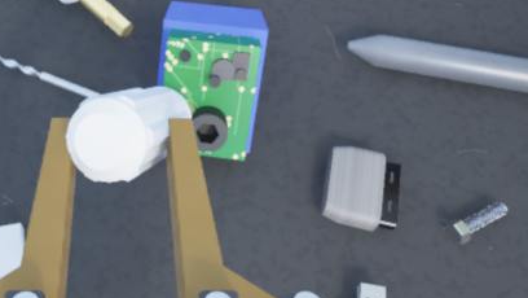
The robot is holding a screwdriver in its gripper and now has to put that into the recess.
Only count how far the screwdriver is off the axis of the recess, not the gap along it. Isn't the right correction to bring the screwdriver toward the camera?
No
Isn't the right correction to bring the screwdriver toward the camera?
No
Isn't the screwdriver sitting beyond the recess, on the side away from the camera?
No
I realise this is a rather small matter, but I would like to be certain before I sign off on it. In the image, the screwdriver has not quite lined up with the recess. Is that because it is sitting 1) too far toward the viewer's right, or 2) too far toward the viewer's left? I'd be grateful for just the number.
2
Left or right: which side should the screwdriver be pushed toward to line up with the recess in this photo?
right
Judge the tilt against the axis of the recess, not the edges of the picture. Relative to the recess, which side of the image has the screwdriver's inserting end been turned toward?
Right
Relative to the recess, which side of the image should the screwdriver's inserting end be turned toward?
Left
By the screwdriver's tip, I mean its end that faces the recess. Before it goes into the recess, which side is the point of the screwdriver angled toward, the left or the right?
It's angled toward the right.
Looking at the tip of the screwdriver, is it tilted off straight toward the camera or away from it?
Away
